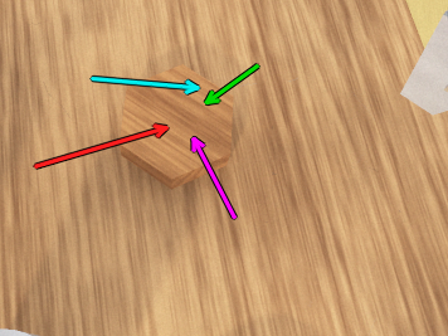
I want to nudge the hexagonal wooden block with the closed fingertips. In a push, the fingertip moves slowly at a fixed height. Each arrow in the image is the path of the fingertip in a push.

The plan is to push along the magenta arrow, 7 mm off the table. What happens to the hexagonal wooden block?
It slides, and turns counterclockwise by about 20° (seen from above).
